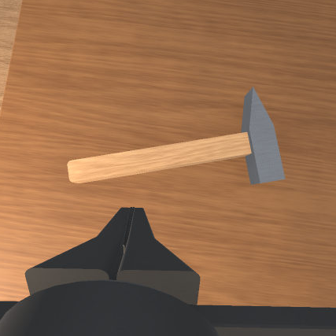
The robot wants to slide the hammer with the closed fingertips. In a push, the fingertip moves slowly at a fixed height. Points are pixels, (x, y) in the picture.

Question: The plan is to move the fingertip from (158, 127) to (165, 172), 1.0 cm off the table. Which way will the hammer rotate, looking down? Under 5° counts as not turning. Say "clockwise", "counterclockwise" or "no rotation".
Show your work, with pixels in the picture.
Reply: In the picture, it goes mostly down.
The center of mass is at (248, 146).
The push's line passes left of the center of mass.
Pushing down, left of the center of mass, turns it counterclockwise.
Answer: counterclockwise
